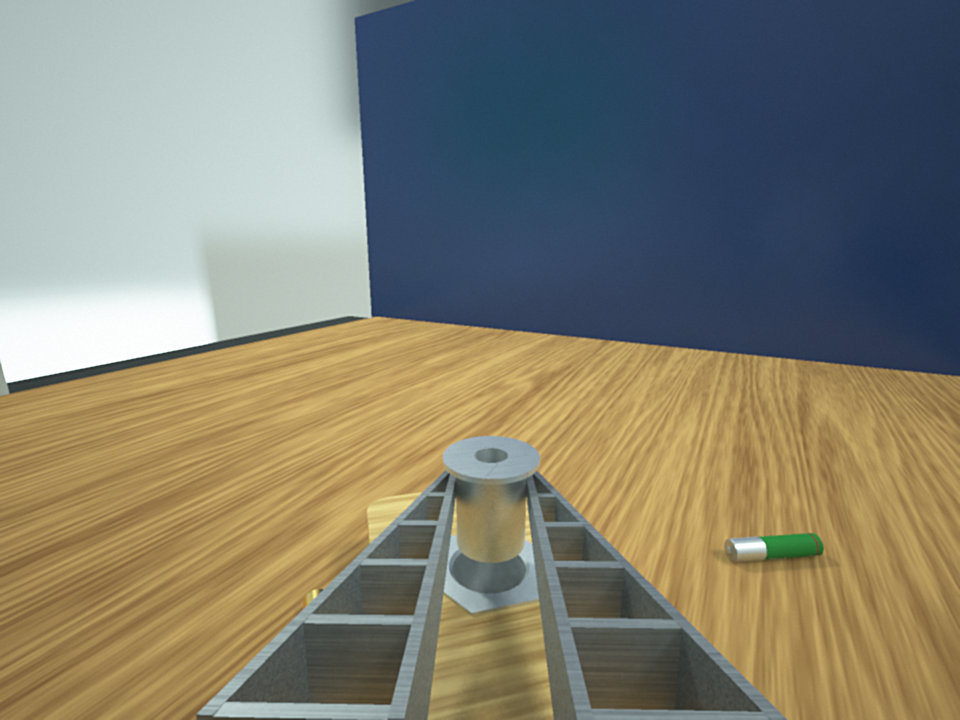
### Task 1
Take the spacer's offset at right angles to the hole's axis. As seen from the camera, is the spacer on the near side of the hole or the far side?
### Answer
near
